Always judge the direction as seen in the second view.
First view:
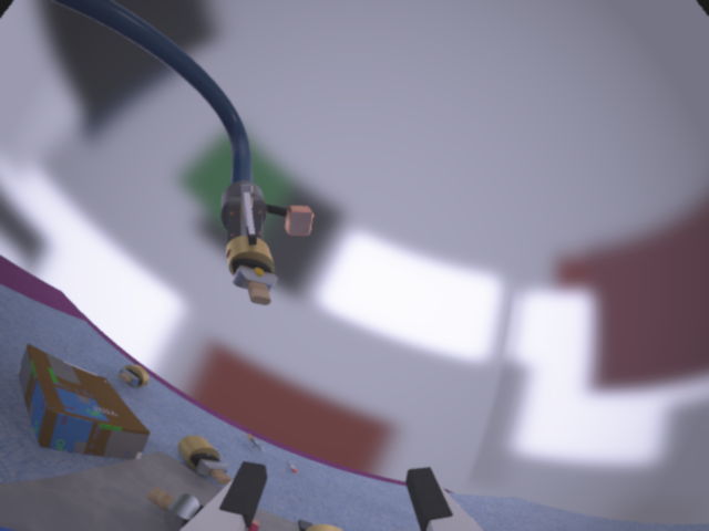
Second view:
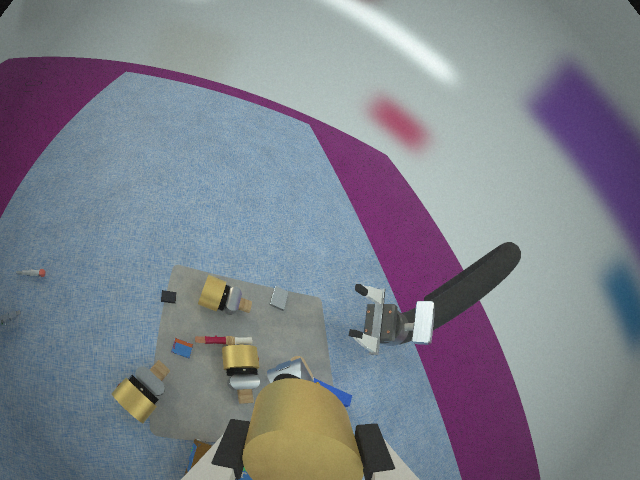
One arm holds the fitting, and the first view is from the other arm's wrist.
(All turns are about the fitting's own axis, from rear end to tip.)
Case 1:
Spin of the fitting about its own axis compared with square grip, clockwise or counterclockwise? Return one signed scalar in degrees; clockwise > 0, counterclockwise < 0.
-26
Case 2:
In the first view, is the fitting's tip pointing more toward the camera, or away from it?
toward
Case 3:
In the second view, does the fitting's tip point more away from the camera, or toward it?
away
